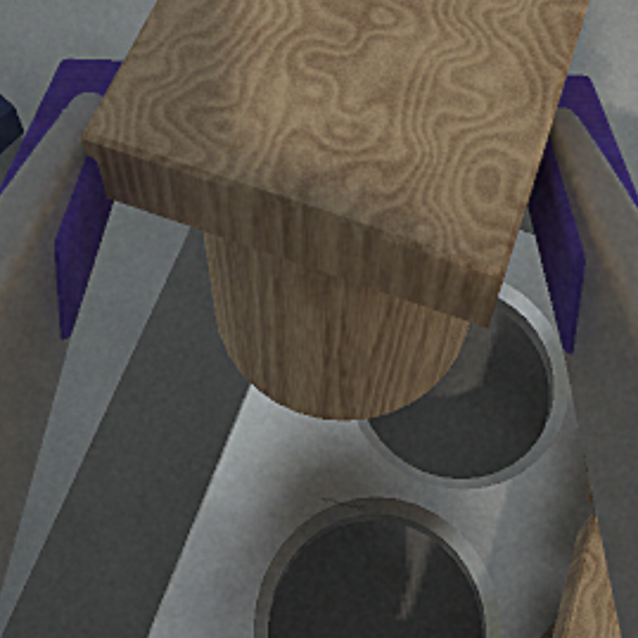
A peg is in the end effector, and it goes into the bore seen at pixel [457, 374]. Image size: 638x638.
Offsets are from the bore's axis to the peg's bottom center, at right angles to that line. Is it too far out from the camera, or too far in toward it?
Too far in toward the camera, 12.1 mm.
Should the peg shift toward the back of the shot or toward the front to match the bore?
Toward the back
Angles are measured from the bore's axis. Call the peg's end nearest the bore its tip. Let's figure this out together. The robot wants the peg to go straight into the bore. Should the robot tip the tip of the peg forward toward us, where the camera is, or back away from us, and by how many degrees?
Back away from us, 2 degrees.
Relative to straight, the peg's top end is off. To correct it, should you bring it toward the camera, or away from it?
toward
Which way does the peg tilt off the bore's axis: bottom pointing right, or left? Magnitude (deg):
0°
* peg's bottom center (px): (343, 293)
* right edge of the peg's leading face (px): (469, 321)
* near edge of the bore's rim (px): (439, 473)
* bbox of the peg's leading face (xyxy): [214, 180, 470, 420]
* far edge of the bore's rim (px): (473, 283)
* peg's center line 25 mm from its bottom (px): (349, 196)
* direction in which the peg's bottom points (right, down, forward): [-0.03, 0.56, 0.83]
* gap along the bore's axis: 53.8 mm
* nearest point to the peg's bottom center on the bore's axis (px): (502, 235)
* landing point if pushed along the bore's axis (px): (333, 423)
